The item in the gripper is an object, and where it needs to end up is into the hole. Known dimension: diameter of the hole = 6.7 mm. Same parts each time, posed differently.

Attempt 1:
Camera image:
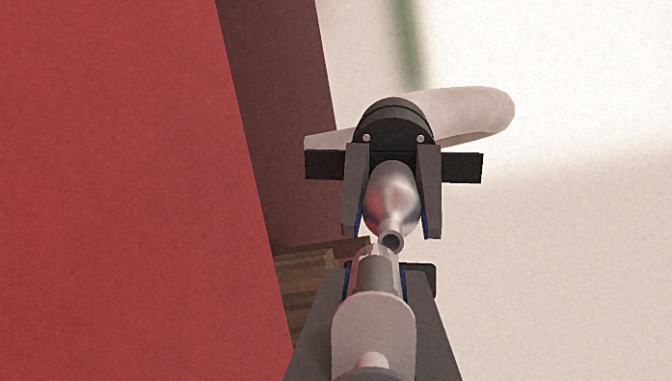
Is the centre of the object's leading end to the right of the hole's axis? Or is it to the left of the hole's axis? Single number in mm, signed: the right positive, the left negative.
-5
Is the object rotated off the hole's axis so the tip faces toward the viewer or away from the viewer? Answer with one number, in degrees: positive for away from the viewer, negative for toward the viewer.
+1.5

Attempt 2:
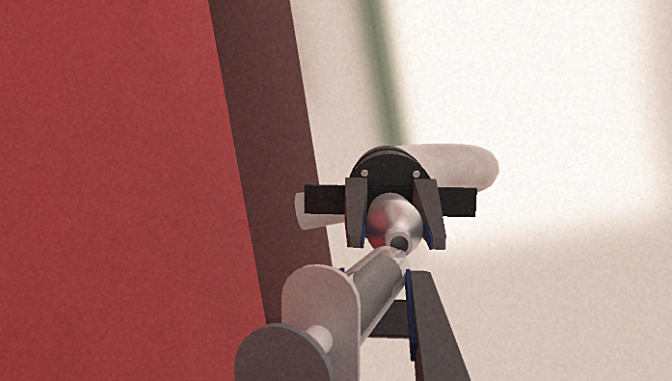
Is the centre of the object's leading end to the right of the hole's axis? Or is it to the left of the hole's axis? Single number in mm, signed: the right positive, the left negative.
0
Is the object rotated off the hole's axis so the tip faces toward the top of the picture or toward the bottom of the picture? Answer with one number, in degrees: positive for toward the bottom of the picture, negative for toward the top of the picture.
-2.7

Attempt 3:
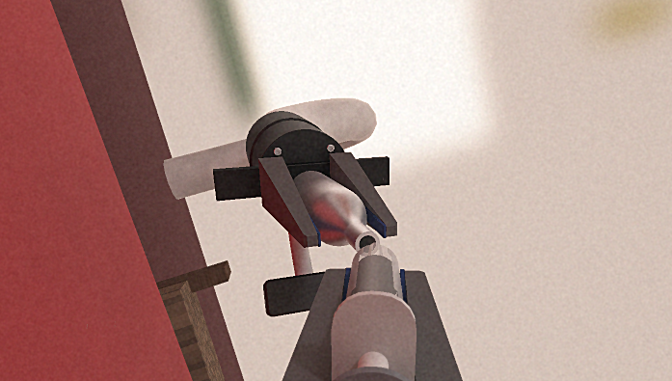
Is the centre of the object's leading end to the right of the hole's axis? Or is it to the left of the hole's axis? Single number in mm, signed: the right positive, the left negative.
-1
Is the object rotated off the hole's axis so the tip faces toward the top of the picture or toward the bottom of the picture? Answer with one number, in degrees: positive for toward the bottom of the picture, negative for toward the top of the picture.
-0.9

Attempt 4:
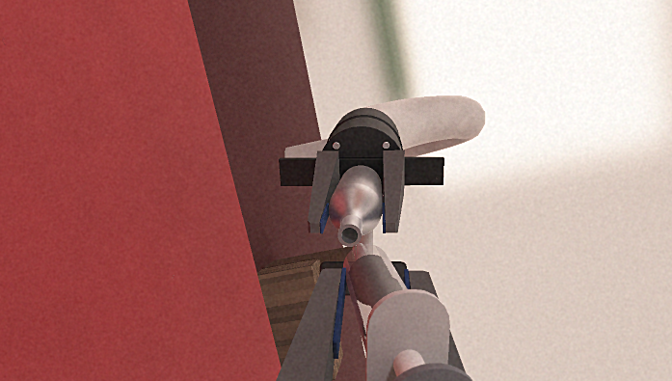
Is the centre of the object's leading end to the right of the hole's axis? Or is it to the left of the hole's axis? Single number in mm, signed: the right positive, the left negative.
+4
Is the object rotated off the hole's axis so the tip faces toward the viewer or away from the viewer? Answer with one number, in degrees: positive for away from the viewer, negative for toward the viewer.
+2.0

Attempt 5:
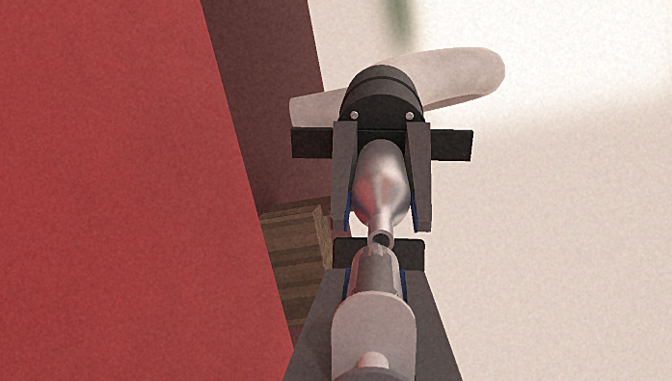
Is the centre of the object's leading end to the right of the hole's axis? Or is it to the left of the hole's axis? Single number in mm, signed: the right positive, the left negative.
-2
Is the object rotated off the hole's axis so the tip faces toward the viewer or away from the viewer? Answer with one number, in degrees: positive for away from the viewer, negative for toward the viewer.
+7.6

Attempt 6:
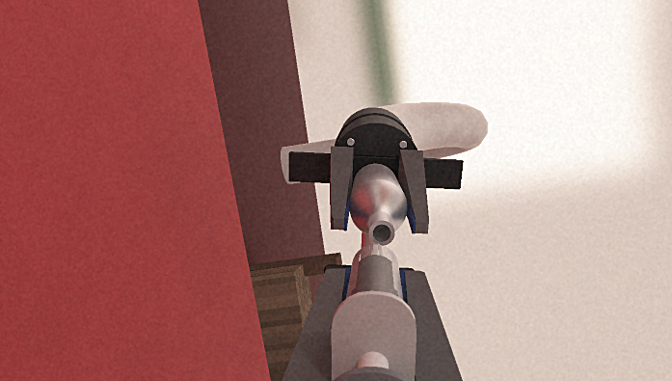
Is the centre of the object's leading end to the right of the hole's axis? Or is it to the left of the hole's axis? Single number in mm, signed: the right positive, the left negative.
-3
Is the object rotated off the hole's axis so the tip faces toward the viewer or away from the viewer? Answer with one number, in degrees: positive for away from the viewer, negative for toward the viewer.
-1.0

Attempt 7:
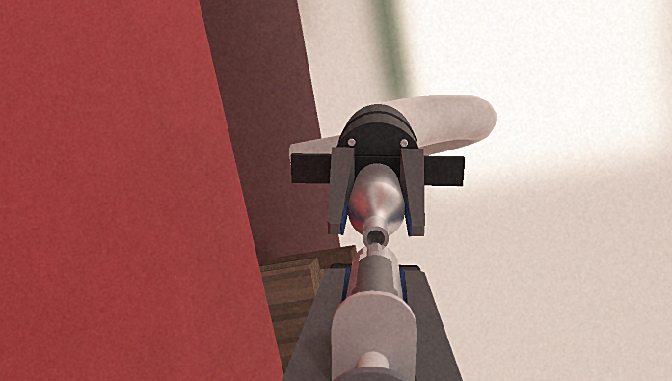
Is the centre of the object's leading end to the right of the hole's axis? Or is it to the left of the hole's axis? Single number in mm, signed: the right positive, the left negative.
0
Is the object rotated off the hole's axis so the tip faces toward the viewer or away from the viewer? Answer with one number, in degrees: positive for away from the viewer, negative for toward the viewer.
0.0

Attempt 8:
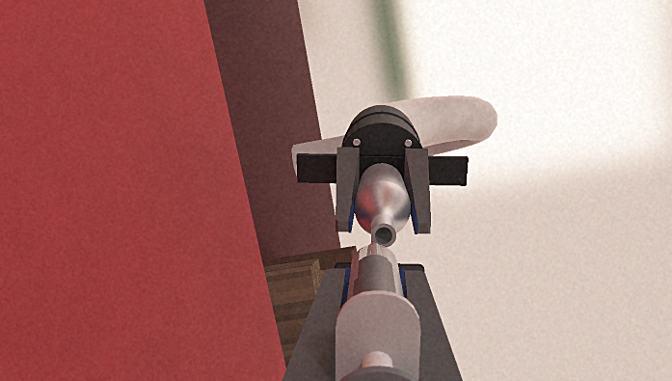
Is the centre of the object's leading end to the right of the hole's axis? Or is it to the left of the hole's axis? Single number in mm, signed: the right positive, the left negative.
-4
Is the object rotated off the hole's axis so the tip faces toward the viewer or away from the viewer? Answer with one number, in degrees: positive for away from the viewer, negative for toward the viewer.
-0.1
